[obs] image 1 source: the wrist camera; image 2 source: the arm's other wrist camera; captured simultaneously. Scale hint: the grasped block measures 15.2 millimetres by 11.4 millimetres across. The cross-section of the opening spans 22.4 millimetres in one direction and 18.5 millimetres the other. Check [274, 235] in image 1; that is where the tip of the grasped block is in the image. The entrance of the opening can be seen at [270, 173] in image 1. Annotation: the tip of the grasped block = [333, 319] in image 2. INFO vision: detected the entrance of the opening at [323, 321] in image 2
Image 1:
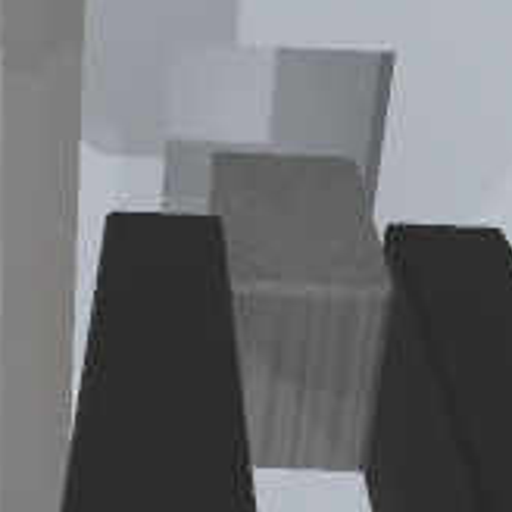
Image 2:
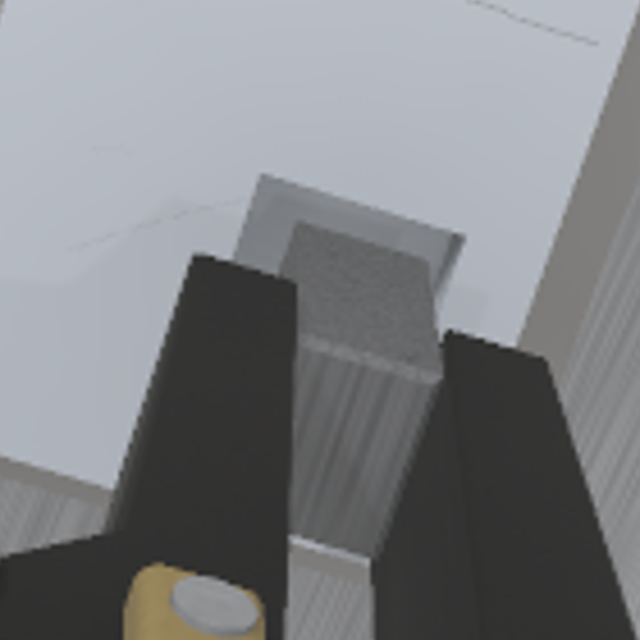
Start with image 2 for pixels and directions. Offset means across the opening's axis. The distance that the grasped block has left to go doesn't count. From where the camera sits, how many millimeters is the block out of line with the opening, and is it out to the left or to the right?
0.9 mm, to the right
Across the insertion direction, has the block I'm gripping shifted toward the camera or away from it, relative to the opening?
It has shifted toward the camera.
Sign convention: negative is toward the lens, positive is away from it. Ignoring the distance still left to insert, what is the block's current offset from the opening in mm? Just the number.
-2.9
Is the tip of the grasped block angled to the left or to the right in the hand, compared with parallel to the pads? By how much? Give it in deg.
0°
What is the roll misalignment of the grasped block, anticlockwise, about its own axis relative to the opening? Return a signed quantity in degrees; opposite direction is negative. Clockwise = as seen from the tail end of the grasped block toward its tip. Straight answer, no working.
0
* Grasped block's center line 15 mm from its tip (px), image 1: [288, 322]
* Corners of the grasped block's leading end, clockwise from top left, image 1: [220, 156], [343, 161], [324, 311], [208, 306]
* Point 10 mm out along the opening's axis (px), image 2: [322, 371]
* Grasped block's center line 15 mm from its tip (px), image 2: [335, 397]
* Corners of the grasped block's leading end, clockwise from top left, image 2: [302, 226], [416, 262], [364, 411], [251, 376]
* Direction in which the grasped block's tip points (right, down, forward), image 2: [-0.01, -0.18, 0.98]
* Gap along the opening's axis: 6.3 mm
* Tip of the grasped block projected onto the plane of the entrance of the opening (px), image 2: [333, 290]
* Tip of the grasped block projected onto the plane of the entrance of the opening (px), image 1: [268, 205]
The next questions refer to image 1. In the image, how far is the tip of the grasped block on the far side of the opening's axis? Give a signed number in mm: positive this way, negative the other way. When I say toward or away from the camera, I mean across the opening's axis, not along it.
2.9
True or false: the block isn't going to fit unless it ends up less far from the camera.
True
